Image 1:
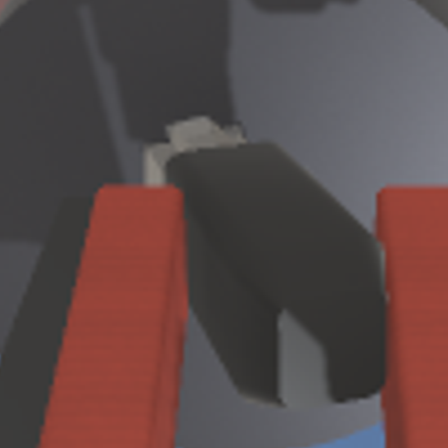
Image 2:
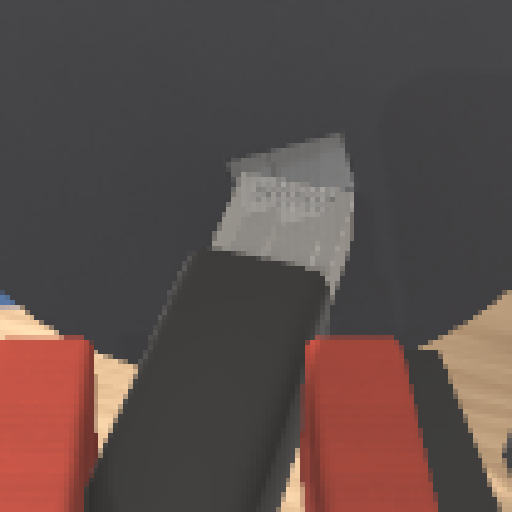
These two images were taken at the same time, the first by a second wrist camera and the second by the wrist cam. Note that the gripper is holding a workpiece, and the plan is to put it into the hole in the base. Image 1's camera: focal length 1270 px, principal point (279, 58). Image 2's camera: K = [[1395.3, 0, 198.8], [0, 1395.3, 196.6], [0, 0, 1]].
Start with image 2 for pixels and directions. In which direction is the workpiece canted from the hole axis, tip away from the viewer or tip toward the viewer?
toward
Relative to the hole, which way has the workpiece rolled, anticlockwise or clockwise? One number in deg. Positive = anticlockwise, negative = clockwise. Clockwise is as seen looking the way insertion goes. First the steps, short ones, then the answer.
Across its tip, its midline runs from (242, 195) to (353, 216)
Matched to the hole, that would run from (244, 207) to (352, 204)
So it's rolled about 16° clockwise
Answer: -16
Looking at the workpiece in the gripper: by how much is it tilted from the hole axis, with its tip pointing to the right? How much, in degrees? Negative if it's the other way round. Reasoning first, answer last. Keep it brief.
Tip at (297, 205)
30 mm back along its center line: (213, 429)
If it were straight, that would be at (327, 400)
The difference has a component of 118.5 px to the left
At about 11.69 px/mm, that's 118.5 / 11.69 = 10.1 mm
Its tail end leans asin(10.1 / 30) = 20° that way, so its tip points to the right
Answer: 20
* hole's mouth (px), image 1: (200, 161)
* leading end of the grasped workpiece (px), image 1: (194, 166)
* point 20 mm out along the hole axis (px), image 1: (185, 250)
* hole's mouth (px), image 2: (291, 174)
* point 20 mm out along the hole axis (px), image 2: (308, 289)
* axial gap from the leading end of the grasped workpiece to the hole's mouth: 3.8 mm
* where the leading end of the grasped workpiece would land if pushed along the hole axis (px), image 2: (294, 185)
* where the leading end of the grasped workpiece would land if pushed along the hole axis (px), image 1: (197, 151)
